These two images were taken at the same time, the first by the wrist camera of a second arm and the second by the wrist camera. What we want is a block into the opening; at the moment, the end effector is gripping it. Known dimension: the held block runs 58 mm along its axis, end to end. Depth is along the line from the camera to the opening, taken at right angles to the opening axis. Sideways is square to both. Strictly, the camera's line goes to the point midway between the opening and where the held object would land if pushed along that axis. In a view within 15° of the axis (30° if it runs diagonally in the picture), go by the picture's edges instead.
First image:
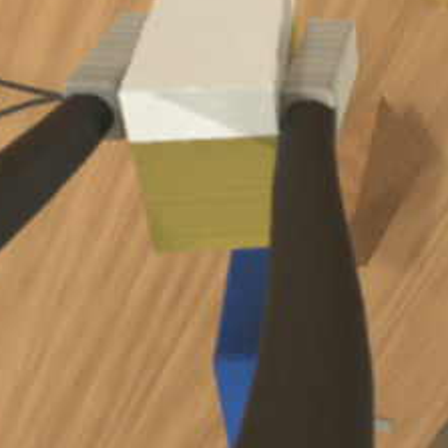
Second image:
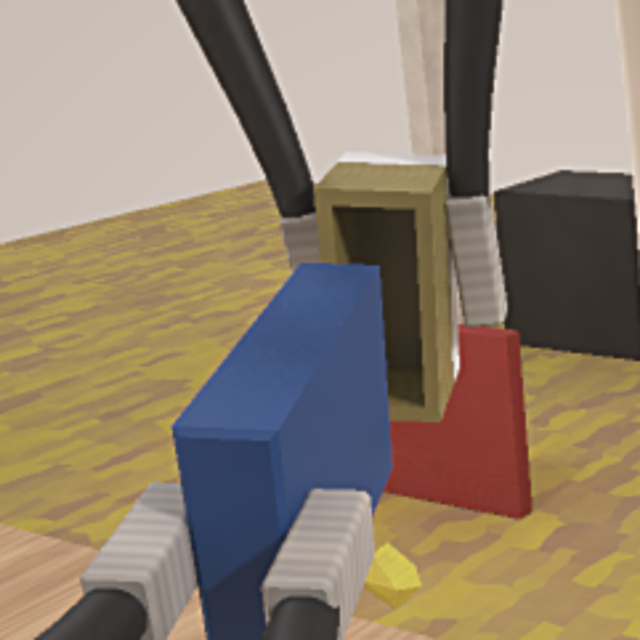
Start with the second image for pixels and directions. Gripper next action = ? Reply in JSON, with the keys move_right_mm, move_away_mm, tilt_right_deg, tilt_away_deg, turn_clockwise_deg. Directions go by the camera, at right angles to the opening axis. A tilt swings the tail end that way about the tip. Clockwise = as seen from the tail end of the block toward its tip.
{"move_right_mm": -0.1, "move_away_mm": -0.2, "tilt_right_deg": 0, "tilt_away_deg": 0, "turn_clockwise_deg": 0}
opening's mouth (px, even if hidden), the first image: (238, 167)
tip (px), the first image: (257, 287)
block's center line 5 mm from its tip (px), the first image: (260, 309)
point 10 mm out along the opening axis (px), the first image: (246, 218)
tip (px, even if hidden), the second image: (350, 367)
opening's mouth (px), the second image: (380, 311)
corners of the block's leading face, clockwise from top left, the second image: (309, 266), (375, 269), (387, 459), (327, 457)
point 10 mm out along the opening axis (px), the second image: (368, 331)
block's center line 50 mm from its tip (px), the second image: (261, 527)
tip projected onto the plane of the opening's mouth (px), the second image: (380, 312)
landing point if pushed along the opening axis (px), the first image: (238, 166)
